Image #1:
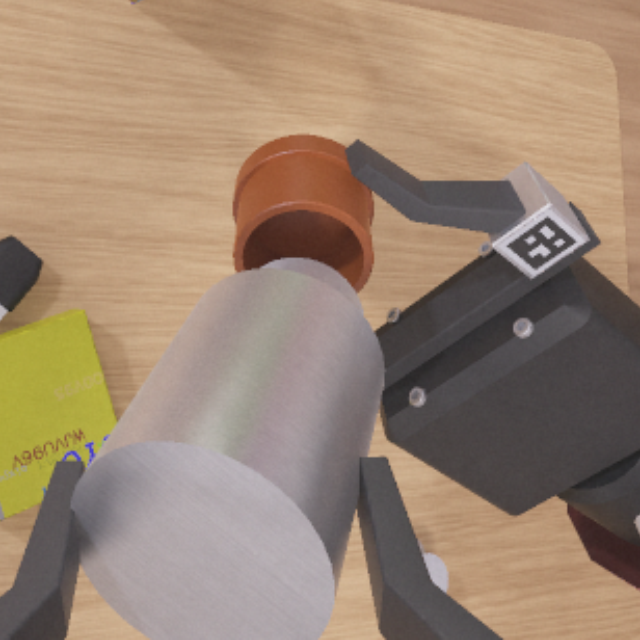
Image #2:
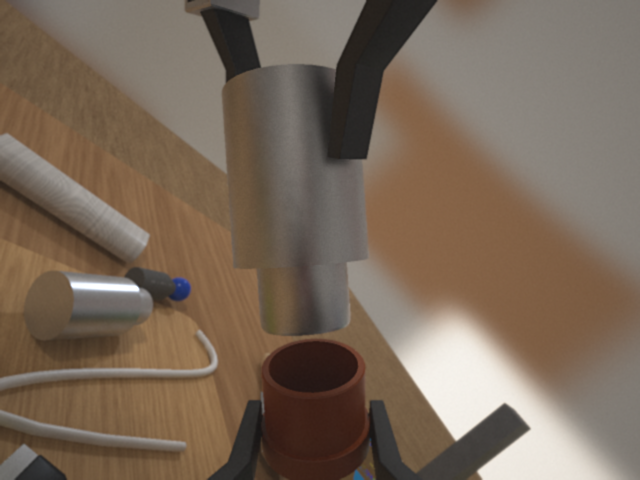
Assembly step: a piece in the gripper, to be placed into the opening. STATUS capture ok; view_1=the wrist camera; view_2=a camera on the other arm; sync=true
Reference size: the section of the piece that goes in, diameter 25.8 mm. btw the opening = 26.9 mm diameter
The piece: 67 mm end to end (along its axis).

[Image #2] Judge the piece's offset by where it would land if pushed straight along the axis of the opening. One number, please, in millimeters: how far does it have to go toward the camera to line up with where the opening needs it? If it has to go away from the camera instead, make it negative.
-2 mm

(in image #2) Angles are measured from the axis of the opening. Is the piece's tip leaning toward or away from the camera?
It's leaning toward the camera.

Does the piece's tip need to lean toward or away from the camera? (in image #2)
It needs to lean away from the camera.

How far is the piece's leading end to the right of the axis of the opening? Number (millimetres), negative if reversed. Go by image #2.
-2
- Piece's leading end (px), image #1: [303, 310]
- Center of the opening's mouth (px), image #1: [302, 260]
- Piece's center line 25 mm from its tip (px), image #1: [272, 380]
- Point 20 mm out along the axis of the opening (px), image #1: [302, 321]
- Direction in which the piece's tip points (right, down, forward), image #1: [0.31, -0.33, 0.89]
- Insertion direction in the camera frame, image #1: [0.09, -0.49, 0.87]
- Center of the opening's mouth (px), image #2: [313, 364]
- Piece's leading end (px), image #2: [306, 325]
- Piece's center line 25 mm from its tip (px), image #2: [300, 238]
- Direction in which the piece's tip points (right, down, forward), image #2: [0.07, 1.00, 0.00]
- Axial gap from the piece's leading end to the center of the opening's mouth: 14 mm
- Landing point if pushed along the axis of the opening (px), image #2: [307, 367]
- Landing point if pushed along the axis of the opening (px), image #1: [303, 269]

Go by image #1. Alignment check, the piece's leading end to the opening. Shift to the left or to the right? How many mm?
0 mm
